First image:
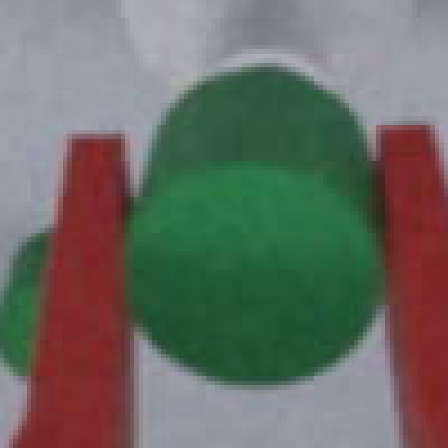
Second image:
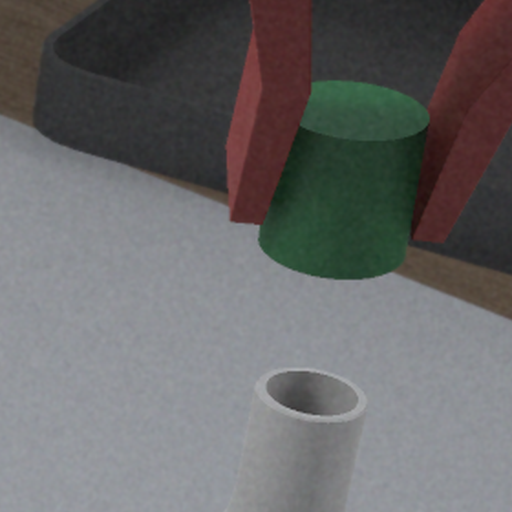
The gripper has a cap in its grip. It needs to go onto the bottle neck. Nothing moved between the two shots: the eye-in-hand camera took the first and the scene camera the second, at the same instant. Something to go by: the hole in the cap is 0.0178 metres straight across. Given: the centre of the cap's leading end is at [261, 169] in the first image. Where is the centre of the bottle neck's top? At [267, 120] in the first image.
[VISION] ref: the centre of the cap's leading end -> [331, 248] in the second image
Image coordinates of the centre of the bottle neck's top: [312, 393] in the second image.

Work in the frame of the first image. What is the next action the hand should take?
Swing the cap's rear end 2 degrees right, pivoting on its leading end. Move the cap 0.0007 m right and 0.0041 m away from the camera. Then push it straight on.
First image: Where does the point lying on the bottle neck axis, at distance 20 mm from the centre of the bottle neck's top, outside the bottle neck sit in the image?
[269, 201]
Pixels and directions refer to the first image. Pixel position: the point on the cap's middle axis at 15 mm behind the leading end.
[254, 243]
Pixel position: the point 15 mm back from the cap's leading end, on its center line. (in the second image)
[346, 152]
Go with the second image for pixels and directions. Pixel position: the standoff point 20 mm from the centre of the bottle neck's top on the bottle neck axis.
[337, 270]
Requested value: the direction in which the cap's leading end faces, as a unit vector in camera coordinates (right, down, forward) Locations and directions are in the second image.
[-0.03, 0.85, 0.53]
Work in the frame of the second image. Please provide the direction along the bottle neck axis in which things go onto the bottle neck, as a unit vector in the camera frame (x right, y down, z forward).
[-0.07, 0.85, 0.53]
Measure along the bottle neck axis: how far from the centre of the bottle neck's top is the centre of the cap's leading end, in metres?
0.0215 m
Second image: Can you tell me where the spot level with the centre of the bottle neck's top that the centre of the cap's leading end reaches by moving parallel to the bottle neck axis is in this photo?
[304, 379]
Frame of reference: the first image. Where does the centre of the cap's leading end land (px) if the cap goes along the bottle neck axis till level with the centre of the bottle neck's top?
[261, 85]
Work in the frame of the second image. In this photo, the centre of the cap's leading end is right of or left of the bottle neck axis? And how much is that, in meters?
0.0015 m left
